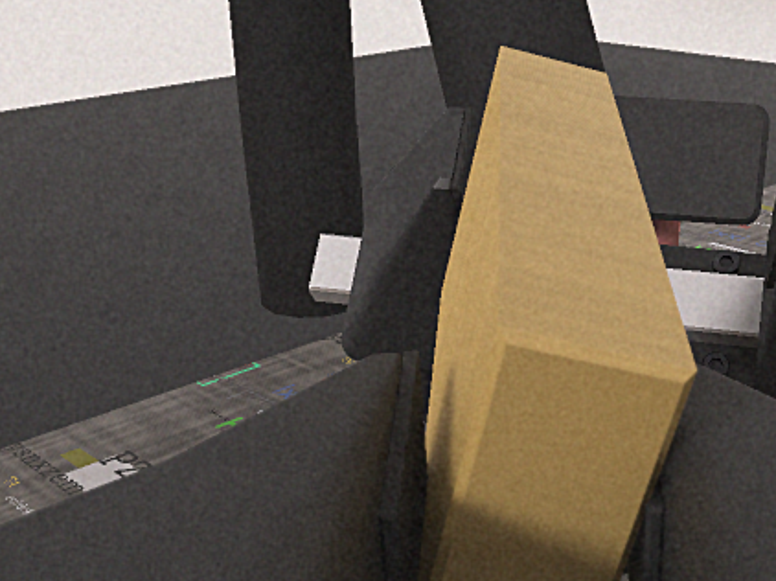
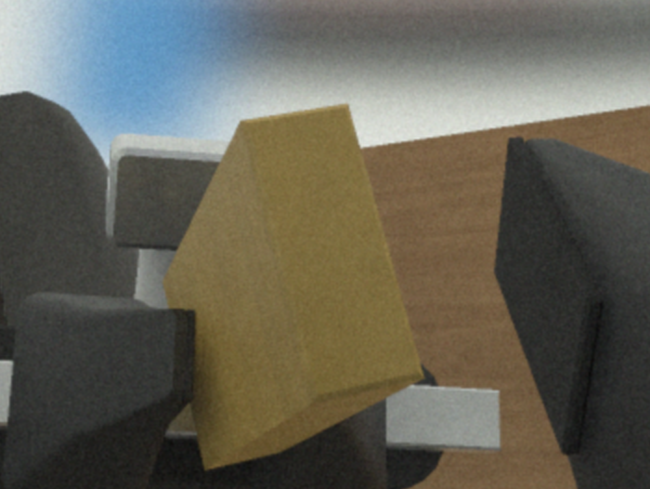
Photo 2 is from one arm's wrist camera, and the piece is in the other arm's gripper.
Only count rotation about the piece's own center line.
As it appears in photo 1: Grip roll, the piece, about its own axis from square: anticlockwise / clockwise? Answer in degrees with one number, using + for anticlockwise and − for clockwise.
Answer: -15.4
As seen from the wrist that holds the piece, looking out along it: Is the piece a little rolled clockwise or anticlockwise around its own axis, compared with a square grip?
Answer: clockwise
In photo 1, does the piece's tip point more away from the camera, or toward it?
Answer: away
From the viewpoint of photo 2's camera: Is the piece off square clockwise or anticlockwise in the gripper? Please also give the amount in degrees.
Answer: 15.4 degrees anticlockwise
